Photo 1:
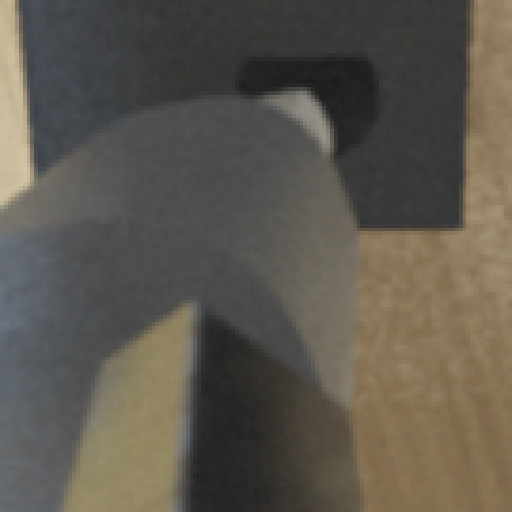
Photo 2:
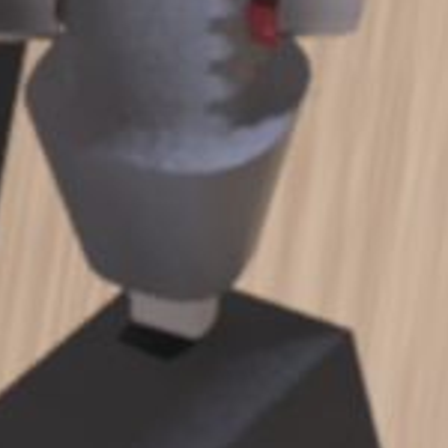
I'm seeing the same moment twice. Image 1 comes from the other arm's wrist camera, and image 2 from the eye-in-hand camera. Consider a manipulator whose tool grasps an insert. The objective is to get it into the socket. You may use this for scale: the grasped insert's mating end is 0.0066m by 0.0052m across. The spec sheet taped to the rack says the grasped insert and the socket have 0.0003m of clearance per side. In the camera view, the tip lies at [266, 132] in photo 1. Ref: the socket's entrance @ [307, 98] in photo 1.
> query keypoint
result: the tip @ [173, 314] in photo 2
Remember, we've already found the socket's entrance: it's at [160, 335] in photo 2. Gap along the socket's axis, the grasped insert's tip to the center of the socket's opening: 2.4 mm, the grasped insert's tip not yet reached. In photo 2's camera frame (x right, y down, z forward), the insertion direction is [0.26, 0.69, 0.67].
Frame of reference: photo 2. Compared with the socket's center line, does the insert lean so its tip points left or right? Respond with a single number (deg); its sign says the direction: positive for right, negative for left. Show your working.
Tip at [173, 314]
20 mm back along its center line: [168, 105]
If it were straight, that would be at [99, 90]
The difference has a component of 59.8 px right
At about 14.44 px/mm, that's 59.8 / 14.44 = 4.1 mm
Its tail end leans asin(4.1 / 20) = 12° that way, so its tip points left
Final answer: -12

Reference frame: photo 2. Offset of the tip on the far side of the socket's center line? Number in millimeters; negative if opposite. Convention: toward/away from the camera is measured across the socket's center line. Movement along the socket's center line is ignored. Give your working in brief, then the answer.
Photo 2: tip at [173, 314], socket at [160, 335]
Photo 1: tip at [266, 132], socket at [307, 98]
Let g be the gap along the axis, d the offset away from photo 2's camera, and s the offset to the right in photo 2
s ≈ 1.6 mm
In photo 2 it looks 1.2 mm out along the axis: 0.81 g + 0.58 d = 1.2
In photo 1 it looks -2.0 mm across the axis (right is positive): 0.82 d - 0.57 s = -2.0
Solving: g = 2.4 mm, d = -1.3 mm
Final answer: -1.3

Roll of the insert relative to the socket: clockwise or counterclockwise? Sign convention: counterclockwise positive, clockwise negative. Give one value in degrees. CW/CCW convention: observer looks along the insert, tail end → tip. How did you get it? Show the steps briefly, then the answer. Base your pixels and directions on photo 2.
Across its tip, its midline runs from [135, 302] to [212, 325]
Matched to the socket, that would run from [143, 294] to [204, 334]
So it's rolled about 19° counterclockwise
Final answer: 19

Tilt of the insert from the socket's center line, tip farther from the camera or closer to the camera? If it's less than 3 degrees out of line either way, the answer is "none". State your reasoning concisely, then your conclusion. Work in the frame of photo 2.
If it were straight, the insert would be seen about 55° from end-on
It's seen about 45° from end-on
Its tail end leans 55 - 45 = 10° closer to the camera, so its tip points farther from the camera
Final answer: farther

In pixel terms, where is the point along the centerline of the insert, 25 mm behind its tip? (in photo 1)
[92, 455]

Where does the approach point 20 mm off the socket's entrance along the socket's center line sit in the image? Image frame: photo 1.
[310, 319]

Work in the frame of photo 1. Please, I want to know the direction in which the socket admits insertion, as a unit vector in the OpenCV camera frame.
[0.03, -0.64, 0.77]

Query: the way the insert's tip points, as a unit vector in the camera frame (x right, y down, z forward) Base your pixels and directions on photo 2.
[0.02, 0.61, 0.79]

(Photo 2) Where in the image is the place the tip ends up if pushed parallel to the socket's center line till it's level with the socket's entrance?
[181, 338]

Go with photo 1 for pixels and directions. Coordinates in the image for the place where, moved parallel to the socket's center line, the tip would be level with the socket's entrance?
[266, 109]

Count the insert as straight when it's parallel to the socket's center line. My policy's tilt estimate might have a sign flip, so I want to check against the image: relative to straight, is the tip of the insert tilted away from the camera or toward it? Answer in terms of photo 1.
The tip is tilted toward the camera.
